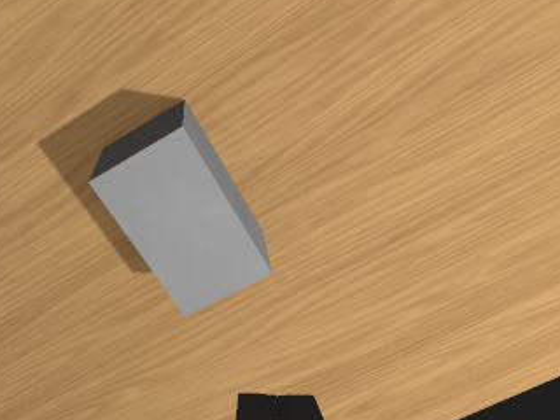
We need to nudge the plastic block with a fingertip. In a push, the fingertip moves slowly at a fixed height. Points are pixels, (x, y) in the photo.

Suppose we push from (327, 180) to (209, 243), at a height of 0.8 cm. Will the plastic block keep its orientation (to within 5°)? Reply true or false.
false
